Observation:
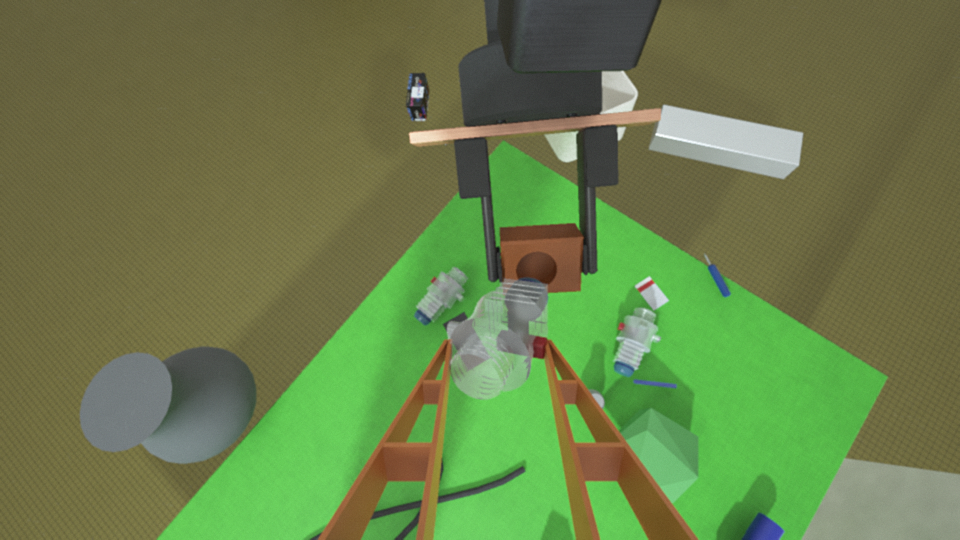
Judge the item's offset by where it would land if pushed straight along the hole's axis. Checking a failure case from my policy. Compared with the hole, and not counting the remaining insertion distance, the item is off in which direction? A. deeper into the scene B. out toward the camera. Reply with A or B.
A

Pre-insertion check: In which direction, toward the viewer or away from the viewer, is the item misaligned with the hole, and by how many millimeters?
Away from the viewer, 5 mm

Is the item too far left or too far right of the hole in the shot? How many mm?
Left, 5 mm

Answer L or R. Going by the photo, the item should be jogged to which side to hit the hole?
R

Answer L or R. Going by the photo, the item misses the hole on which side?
L

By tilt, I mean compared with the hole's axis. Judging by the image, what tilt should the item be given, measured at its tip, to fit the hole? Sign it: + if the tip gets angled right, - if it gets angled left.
-22°
